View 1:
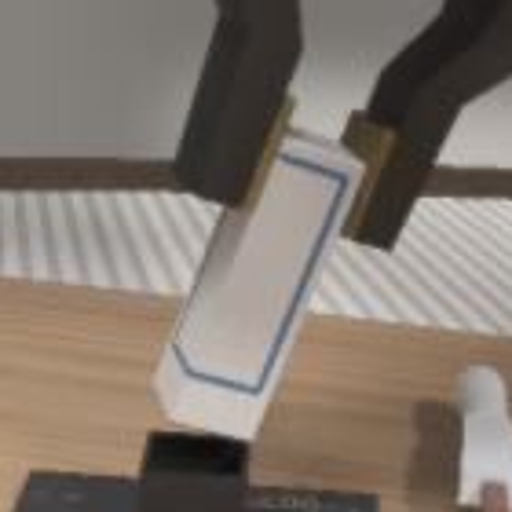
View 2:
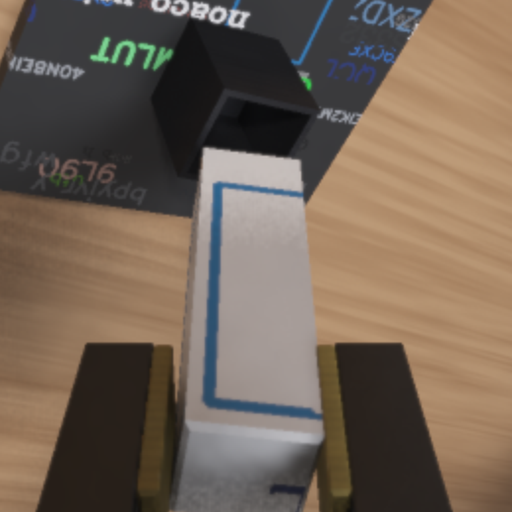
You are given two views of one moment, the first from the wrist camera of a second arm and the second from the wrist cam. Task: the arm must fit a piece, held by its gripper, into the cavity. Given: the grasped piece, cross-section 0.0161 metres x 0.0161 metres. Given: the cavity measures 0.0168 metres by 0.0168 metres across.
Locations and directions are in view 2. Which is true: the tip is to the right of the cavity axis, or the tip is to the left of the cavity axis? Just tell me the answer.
left

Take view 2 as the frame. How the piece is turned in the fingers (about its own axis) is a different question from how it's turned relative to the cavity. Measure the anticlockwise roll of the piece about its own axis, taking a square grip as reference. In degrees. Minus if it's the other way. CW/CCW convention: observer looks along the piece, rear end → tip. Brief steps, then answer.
Across its tip, its midline runs from (201, 184) to (286, 195)
Square in the fingers, that would run from (201, 189) to (287, 189)
So it's rolled about 9° clockwise
So: -9

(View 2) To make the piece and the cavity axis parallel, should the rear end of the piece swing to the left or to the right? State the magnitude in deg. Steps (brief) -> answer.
Tip at (244, 189)
50 mm back along its center line: (244, 443)
If it were straight, that would be at (358, 455)
The difference has a component of 96.8 px to the left
At about 8.14 px/mm, that's 96.8 / 8.14 = 11.9 mm
Its rear end leans asin(11.9 / 50) = 14° that way, so its tip points to the right
So: right, 14 degrees

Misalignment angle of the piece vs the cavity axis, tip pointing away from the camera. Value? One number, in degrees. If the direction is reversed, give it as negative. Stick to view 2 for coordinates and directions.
12

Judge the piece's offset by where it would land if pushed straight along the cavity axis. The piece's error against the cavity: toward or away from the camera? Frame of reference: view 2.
Away

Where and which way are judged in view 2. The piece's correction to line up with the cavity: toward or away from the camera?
Toward

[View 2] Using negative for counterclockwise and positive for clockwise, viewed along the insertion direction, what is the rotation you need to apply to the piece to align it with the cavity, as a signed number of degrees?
+17°

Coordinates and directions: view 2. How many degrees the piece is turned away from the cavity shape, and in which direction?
17° counterclockwise
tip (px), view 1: (200, 414)
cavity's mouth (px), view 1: (196, 453)
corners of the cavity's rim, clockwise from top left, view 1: (155, 432), (244, 438), (241, 476), (146, 469)
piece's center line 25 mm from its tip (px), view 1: (249, 292)
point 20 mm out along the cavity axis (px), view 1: (202, 350)
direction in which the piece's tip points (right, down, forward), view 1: [-0.34, 0.87, 0.36]
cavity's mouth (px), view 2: (249, 144)
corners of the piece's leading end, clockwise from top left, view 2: (207, 149), (294, 160), (279, 228), (196, 217)
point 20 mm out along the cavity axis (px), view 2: (287, 225)
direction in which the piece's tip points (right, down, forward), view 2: [0.00, -0.48, 0.88]
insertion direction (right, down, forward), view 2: [-0.29, -0.55, 0.78]
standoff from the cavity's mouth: 5.4 mm
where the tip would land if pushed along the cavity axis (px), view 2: (235, 169)
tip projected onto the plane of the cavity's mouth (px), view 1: (198, 441)
